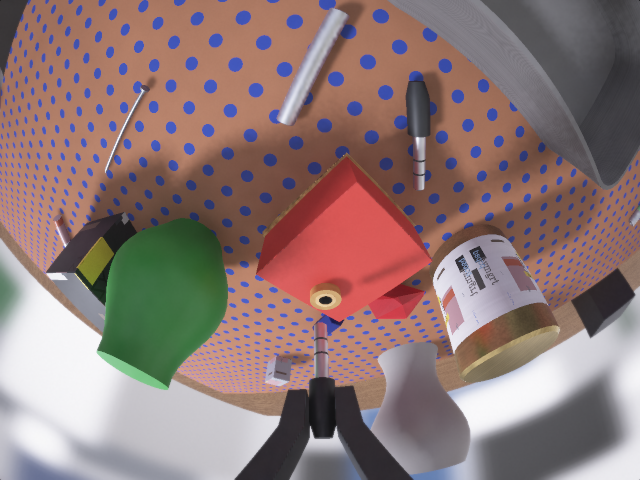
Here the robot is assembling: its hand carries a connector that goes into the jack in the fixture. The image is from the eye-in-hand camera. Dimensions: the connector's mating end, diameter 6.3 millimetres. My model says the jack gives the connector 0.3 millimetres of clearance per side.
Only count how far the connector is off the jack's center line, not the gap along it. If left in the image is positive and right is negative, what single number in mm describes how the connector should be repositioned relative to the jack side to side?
-3 mm

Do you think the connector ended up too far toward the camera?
No

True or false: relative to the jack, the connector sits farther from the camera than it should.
True

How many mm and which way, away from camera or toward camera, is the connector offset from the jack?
4 mm away from the camera.
